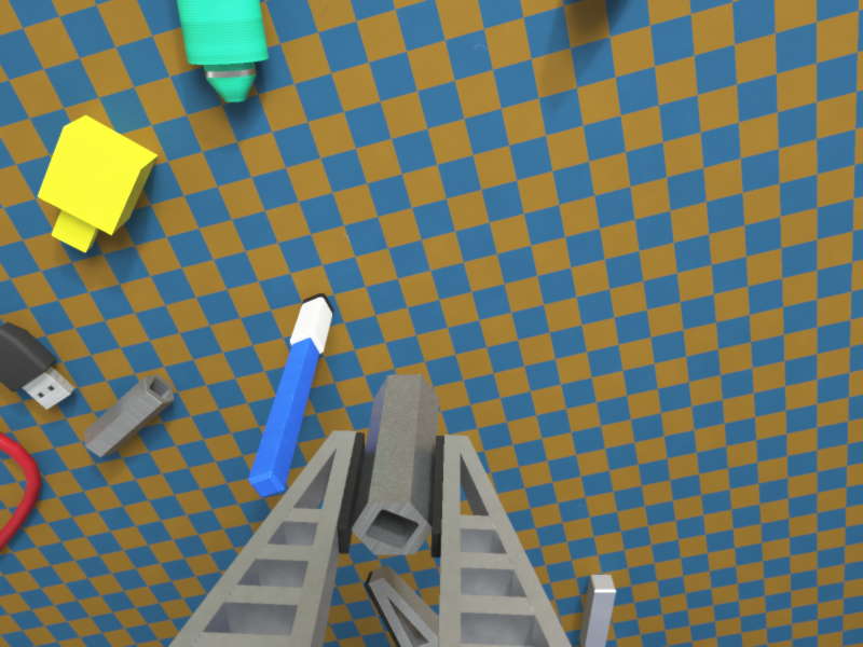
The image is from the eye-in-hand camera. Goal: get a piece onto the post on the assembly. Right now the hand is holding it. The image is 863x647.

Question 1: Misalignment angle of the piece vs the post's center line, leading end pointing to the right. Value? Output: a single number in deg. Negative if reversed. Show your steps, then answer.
Leading end at (406, 397)
30 mm back along its center line: (394, 502)
If it were straight, that would be at (402, 500)
The difference has a component of 6.7 px to the left
At about 5.94 px/mm, that's 6.7 / 5.94 = 1.1 mm
Its back end leans asin(1.1 / 30) = 2° that way, so its leading end points to the right
Answer: 2

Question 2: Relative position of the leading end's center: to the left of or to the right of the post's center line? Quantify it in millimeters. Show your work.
Leading end at (406, 397), post at (265, 487)
Gap along the axis ≈ 4.1 mm
Pushed straight on, it lands at (407, 385)
Its miss has a component of 120.4 px to the right
Scale that way ≈ 4.58 px/mm
Offset = 120.4 / 4.58 = 26.3 mm
Answer: right, 26.3 mm

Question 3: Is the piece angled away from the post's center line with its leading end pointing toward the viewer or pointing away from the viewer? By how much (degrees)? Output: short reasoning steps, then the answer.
If it were straight, the piece would be seen about 35° from end-on
It's seen about 36° from end-on
Its back end leans 36 - 35 = 1° away from the viewer, so its leading end points toward the viewer
Answer: toward, 1 degree

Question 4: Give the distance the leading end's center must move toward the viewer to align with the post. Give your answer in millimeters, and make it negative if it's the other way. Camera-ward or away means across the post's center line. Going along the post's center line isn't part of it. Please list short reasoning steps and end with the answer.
Leading end at (406, 397), post at (265, 487)
Gap along the axis ≈ 4.1 mm
Pushed straight on, it lands at (407, 385)
Its miss has a component of 123.1 px toward the viewer
Scale that way ≈ 3.6 px/mm
Offset = 123.1 / 3.6 = 34.2 mm
Answer: -34.2
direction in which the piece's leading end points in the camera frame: [0.03, -0.50, 0.87]
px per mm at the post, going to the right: 4.4
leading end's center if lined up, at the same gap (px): (261, 500)
